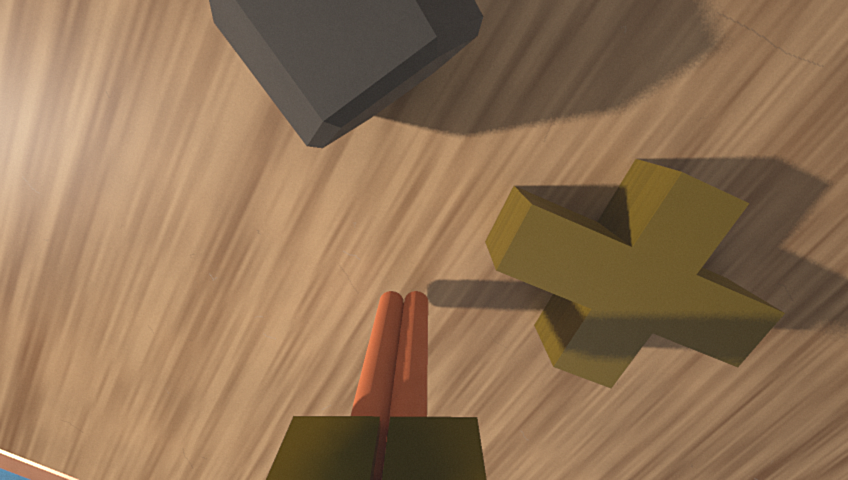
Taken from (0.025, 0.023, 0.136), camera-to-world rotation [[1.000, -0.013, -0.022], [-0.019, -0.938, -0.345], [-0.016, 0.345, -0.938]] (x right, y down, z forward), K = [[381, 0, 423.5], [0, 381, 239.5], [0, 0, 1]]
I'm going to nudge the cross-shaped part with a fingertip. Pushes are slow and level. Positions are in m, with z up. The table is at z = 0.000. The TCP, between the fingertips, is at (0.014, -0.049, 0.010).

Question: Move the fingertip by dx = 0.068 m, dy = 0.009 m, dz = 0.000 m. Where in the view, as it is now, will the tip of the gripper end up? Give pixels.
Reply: (589, 282)

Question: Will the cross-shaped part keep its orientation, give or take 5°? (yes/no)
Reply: yes

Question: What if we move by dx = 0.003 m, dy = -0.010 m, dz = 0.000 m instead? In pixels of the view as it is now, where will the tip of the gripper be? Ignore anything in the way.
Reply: (412, 327)

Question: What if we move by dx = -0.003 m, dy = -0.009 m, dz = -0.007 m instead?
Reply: (398, 315)
